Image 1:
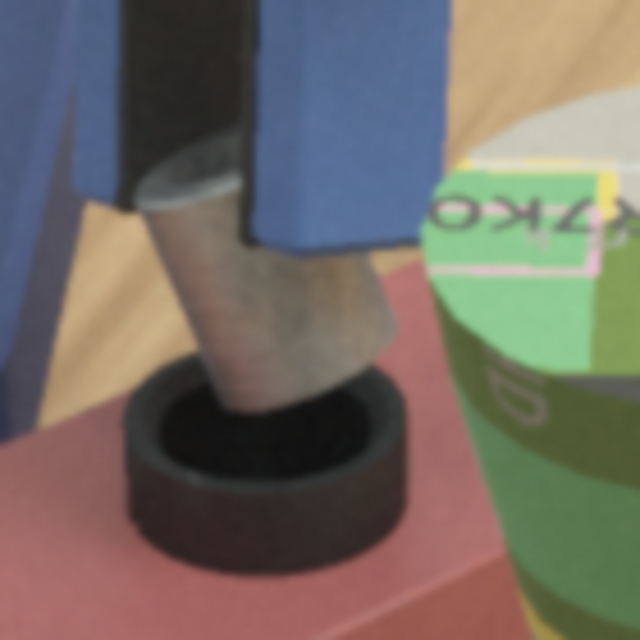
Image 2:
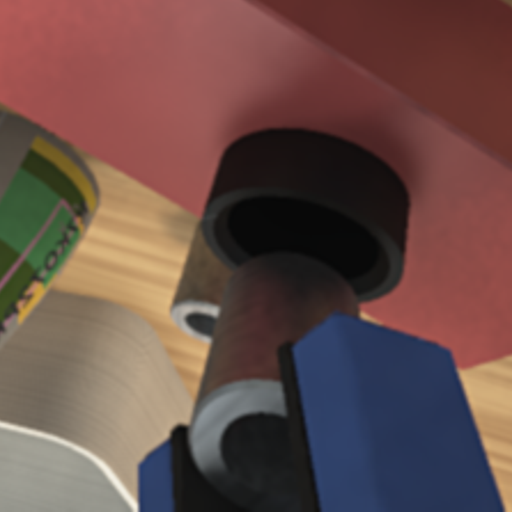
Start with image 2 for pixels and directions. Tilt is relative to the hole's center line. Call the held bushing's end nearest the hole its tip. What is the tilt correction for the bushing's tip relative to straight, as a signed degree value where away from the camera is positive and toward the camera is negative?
-24°
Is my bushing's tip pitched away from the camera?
Yes.
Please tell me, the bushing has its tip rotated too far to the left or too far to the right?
Too far to the left.
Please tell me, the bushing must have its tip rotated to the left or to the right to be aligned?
To the right.
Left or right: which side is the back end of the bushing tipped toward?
Right
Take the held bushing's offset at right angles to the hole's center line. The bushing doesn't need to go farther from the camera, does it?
No, it doesn't.
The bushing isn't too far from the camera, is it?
Yes, it is.
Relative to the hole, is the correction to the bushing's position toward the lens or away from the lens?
Toward the lens
